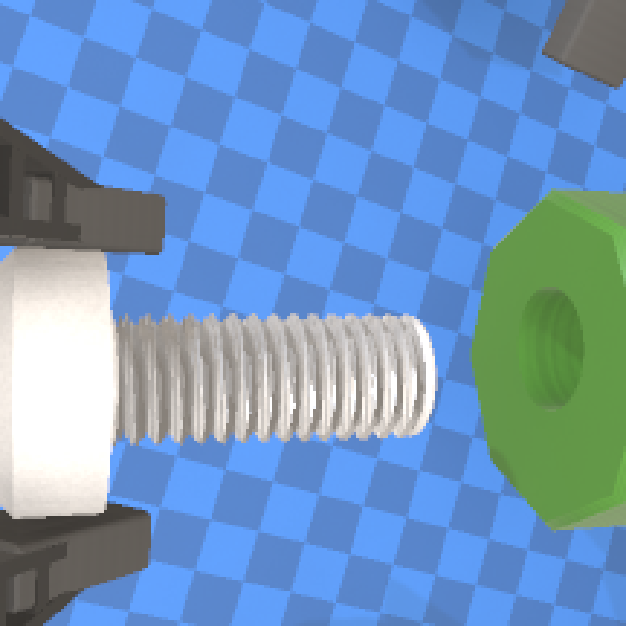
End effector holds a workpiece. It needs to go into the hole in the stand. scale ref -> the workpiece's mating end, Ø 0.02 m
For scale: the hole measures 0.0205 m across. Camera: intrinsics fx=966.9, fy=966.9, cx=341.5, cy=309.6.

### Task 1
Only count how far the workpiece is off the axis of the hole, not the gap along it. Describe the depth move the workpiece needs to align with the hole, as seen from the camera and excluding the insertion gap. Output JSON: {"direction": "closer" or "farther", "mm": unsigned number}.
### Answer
{"direction": "closer", "mm": 4}
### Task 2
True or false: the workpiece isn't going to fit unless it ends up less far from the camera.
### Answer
True
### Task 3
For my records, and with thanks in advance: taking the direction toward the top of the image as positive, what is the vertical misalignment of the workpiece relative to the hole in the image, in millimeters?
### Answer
-4 mm
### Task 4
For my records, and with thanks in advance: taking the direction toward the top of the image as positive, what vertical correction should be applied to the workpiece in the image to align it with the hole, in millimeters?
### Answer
+4 mm
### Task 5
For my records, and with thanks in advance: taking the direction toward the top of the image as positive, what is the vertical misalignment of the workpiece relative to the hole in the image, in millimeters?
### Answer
-4 mm
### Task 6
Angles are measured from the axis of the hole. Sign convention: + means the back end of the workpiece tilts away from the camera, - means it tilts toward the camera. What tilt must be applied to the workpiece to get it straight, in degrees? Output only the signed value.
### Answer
-2
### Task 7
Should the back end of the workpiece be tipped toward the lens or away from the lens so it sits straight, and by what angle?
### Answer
Toward the lens, 2°
